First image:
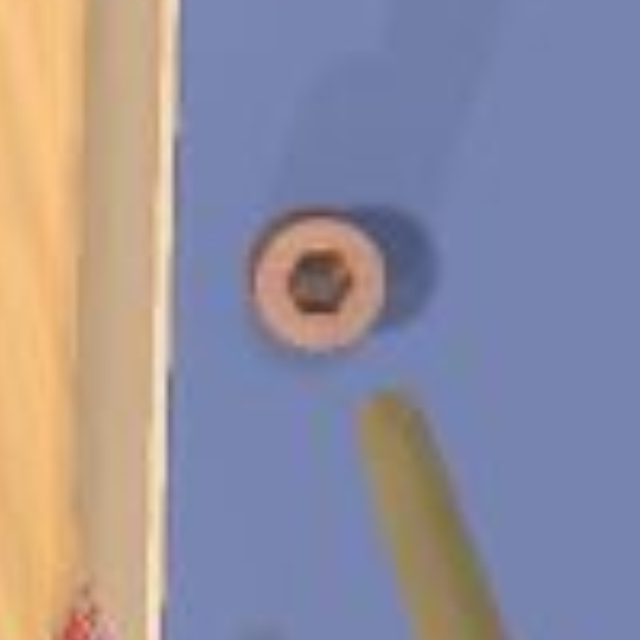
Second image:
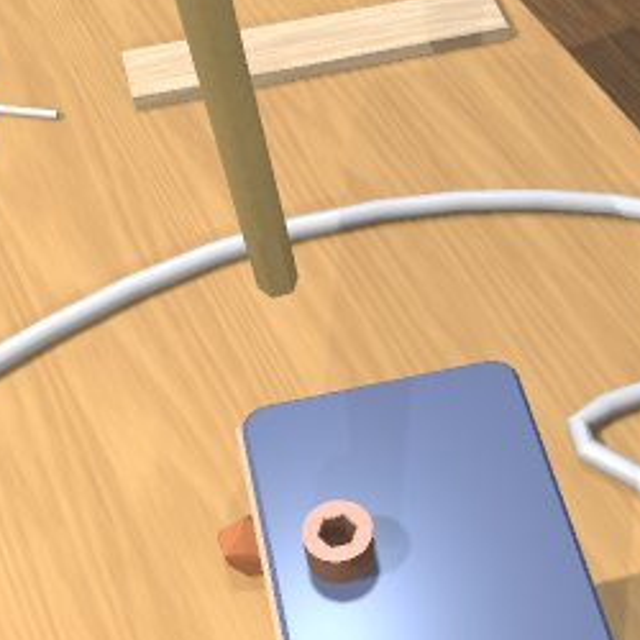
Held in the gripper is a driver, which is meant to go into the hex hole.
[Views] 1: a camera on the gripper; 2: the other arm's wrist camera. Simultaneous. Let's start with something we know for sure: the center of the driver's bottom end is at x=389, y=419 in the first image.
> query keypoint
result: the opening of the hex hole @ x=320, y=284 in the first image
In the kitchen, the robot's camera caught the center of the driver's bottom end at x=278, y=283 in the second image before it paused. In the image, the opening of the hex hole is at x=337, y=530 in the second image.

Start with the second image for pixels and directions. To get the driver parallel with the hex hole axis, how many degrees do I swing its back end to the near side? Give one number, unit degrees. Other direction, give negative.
-4

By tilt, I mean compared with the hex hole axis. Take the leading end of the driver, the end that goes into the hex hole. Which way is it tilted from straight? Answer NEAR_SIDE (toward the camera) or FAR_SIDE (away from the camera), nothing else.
FAR_SIDE

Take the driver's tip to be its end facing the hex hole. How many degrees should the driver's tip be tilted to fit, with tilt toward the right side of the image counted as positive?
-3°

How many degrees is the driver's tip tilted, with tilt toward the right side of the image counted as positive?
3°
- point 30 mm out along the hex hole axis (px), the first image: x=374, y=352
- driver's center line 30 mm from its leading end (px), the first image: x=433, y=554
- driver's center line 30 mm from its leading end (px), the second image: x=225, y=83
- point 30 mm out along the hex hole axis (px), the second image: x=319, y=408
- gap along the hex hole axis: 54 mm
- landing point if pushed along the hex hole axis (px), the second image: x=320, y=534
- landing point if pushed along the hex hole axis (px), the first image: x=290, y=283
